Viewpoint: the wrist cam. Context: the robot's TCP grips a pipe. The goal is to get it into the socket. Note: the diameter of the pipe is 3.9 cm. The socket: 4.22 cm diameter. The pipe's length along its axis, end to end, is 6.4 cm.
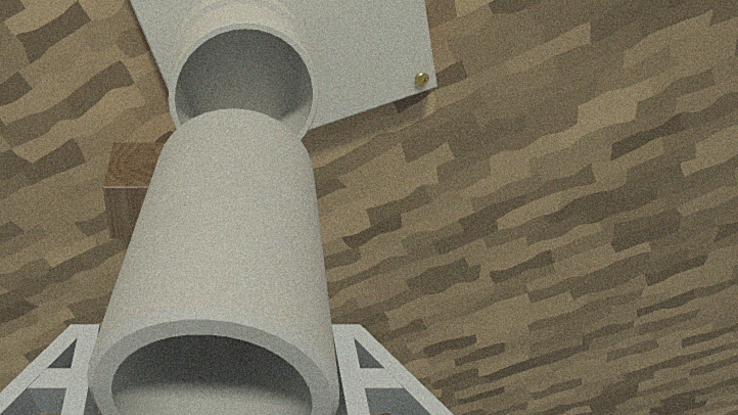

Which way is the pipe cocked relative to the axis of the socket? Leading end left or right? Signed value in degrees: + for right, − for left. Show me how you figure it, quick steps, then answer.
Leading end at (234, 182)
50 mm back along its center line: (218, 333)
If it were straight, that would be at (242, 320)
The difference has a component of 26.2 px left
At about 5.79 px/mm, that's 26.2 / 5.79 = 4.5 mm
Its rear end leans asin(4.5 / 50) = 5° that way, so its leading end points right
Answer: 5
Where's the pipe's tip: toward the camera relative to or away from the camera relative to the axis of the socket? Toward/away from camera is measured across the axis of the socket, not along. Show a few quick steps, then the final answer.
Leading end at (234, 182), socket at (243, 100)
Gap along the axis ≈ 41.2 mm
Pushed straight in, it lands at (230, 119)
Its miss has a component of 17.6 px away from the camera
Scale that way ≈ 3.09 px/mm
Offset = 17.6 / 3.09 = 5.7 mm
Answer: Away
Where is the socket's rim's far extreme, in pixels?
(248, 162)
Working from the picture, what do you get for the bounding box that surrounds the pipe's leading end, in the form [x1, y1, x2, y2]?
[156, 109, 313, 243]
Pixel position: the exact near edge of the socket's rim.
(237, 29)
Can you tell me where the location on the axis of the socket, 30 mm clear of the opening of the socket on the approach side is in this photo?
(248, 140)
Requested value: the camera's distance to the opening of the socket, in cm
17.0 cm
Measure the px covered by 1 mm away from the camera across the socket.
3.2
